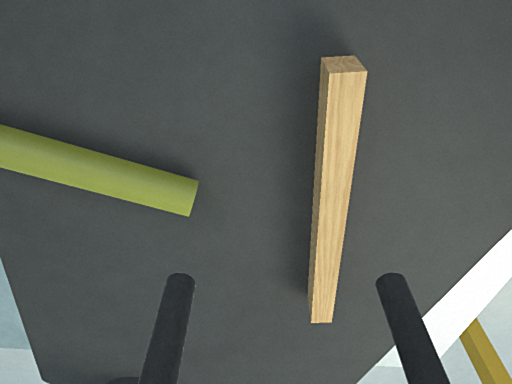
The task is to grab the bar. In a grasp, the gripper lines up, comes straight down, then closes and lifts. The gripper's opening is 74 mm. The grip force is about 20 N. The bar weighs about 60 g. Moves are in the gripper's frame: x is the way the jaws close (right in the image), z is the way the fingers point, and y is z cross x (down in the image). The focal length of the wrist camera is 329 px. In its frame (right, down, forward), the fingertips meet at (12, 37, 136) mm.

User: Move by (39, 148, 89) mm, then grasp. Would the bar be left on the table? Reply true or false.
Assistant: false

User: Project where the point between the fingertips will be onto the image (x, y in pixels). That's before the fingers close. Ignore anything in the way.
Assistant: (315, 302)
